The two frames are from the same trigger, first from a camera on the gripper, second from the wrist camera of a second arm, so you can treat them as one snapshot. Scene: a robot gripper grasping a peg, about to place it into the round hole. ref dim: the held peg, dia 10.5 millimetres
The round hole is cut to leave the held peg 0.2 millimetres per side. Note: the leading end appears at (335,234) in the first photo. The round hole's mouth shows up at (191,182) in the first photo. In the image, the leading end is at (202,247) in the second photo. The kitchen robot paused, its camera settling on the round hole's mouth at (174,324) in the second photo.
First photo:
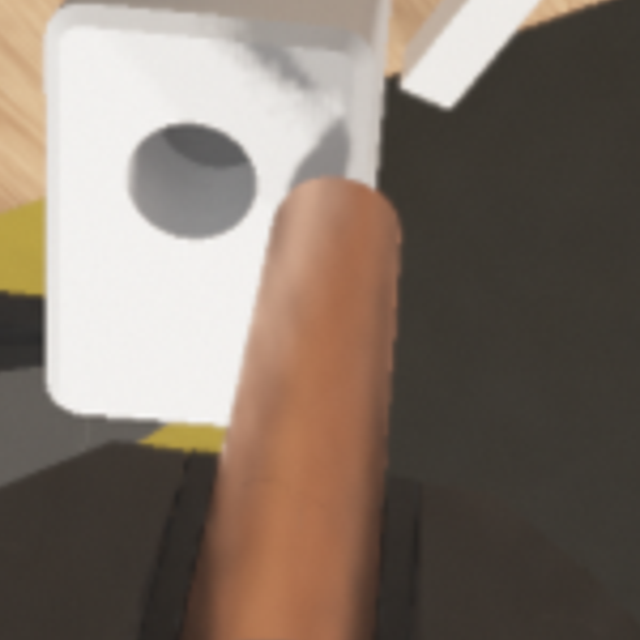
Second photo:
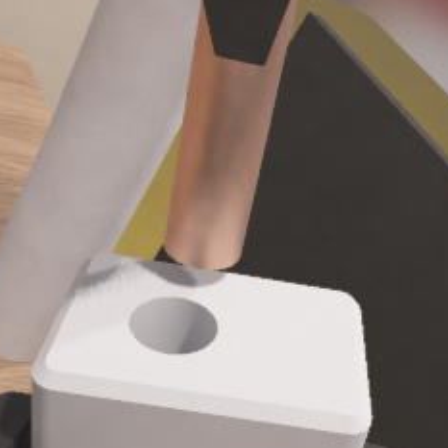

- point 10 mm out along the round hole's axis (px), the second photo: (182,258)
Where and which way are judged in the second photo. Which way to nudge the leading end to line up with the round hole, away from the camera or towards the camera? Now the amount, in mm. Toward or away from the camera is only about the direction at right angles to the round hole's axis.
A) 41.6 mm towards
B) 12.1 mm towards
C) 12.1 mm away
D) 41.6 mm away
B
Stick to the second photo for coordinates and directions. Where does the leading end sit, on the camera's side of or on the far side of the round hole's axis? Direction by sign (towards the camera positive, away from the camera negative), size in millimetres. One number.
-12.1
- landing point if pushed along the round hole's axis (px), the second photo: (199,270)
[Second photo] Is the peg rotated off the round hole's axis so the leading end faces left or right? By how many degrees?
left, 1.9°
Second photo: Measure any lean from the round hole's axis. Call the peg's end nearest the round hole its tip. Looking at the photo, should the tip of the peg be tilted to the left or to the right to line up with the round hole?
To the right.
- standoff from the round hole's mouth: 3.8 mm
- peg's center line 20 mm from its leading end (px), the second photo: (228,111)
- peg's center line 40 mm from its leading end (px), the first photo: (285,591)
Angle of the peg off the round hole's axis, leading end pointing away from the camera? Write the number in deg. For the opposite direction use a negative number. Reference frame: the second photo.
-0.6
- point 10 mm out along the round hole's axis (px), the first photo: (169,241)
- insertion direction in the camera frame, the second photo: [-0.18, 0.84, 0.51]
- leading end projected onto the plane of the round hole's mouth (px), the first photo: (339,211)
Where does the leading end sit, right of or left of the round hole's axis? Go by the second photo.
right
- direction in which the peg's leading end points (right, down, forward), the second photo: [-0.22, 0.84, 0.50]
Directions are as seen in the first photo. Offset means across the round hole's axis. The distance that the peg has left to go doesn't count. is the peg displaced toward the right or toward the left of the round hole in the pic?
toward the right
